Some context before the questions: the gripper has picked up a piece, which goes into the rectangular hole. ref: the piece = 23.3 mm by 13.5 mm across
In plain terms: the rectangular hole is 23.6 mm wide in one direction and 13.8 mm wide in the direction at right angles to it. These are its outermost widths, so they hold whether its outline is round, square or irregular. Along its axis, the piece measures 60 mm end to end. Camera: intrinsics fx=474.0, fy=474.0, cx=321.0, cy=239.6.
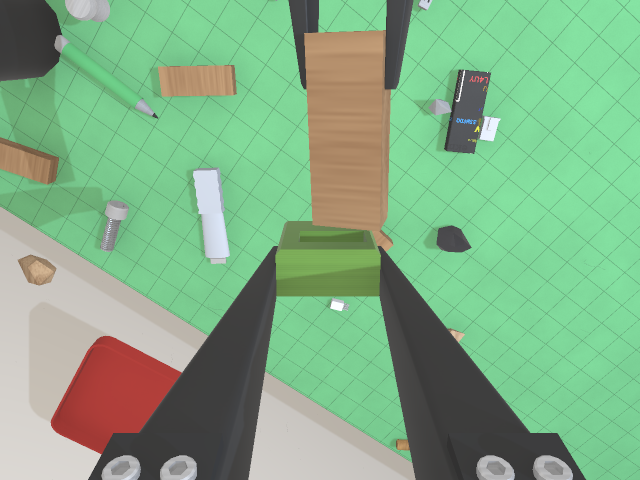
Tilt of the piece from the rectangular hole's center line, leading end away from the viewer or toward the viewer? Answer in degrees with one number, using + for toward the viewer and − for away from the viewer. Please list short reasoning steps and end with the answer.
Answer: If it were straight, the piece would be seen about 75° from end-on
It's seen about 68° from end-on
Its tail end leans 75 - 68 = 7° toward the viewer, so its leading end points away from the viewer
Answer: -7

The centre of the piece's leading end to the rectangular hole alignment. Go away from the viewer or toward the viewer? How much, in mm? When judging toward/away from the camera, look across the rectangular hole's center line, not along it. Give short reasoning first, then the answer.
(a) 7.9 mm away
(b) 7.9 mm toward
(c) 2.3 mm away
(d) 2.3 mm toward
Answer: Leading end at [350, 220], rectangular hole at [332, 236]
Gap along the axis ≈ 6.4 mm
Pushed straight in, it lands at [350, 238]
Its miss has a component of 1.9 px toward the viewer
Scale that way ≈ 0.82 px/mm
Offset = 1.9 / 0.82 = 2.3 mm
Answer: c

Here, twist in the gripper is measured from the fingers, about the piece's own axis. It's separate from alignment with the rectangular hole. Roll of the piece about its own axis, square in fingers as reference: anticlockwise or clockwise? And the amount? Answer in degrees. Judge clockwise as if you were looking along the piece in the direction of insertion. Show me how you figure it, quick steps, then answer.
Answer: Across its leading end, its midline runs from [318, 218] to [383, 223]
Square in the fingers, that would run from [318, 218] to [383, 223]
So it's rolled about 0°
Answer: 0 degrees

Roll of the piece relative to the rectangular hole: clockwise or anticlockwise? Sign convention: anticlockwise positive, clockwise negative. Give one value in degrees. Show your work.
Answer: Across its leading end, its midline runs from [318, 218] to [383, 223]
Matched to the rectangular hole, that would run from [317, 221] to [384, 219]
So it's rolled about 19° clockwise
Answer: -19

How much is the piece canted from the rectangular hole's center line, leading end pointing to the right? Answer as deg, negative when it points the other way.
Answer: 2

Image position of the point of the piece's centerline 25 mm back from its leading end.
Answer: [350, 149]

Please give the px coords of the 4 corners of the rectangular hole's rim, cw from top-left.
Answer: [300, 231], [363, 231], [367, 242], [298, 242]

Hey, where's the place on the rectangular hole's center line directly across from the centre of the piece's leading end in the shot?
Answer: [332, 219]

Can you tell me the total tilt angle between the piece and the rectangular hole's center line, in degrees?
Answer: 7
